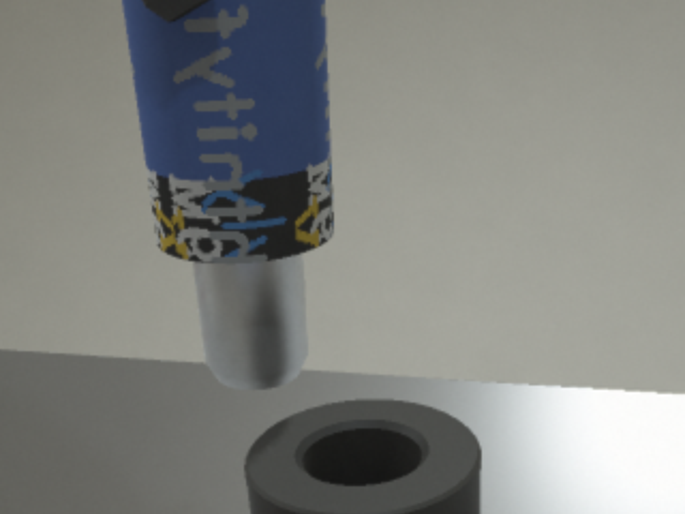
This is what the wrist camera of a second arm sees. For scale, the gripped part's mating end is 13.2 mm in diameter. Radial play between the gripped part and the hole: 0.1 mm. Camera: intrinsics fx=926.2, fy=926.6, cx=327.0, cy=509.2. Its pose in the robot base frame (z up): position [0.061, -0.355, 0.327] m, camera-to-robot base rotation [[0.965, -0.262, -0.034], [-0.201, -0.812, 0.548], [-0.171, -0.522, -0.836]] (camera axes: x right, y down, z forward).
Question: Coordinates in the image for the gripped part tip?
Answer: [258, 371]
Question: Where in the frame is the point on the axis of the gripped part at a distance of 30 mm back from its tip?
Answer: [235, 121]
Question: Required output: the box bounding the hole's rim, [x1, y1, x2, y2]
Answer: [301, 422, 421, 482]
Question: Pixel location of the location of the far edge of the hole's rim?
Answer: [356, 422]
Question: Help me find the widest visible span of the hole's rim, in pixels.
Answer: 120 px
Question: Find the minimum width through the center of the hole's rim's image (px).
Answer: 59 px
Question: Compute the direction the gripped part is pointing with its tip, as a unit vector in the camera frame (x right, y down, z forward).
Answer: [0.04, 0.83, 0.55]
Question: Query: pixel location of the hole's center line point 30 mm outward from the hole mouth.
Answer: [343, 172]
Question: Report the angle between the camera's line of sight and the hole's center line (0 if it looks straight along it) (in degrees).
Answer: 61°
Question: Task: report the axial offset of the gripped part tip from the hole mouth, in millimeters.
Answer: 2 mm
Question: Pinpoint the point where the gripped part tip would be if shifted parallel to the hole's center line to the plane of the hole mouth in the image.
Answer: [260, 386]
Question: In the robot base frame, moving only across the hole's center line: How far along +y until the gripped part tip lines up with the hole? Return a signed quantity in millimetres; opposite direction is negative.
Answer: -19
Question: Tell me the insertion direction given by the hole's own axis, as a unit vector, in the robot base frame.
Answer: [-0.16, -0.40, -0.90]
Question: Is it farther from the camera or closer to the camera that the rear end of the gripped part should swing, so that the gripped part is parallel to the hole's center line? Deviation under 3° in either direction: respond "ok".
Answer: ok
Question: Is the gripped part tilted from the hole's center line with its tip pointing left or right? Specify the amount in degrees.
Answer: Left, 2°
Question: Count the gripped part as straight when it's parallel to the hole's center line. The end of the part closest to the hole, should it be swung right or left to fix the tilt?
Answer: It should be swung right.
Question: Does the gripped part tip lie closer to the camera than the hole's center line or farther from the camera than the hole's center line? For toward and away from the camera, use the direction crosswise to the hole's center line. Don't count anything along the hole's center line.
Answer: Farther
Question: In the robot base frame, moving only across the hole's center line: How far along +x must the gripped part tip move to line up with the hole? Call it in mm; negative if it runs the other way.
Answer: 10
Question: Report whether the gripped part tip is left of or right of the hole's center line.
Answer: Left
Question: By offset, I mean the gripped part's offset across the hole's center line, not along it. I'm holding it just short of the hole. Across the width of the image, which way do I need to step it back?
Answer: To the right.
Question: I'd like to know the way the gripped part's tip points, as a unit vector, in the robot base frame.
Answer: [-0.20, -0.38, -0.90]
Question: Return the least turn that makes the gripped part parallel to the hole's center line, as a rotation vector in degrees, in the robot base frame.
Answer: [-1, -2, 1]
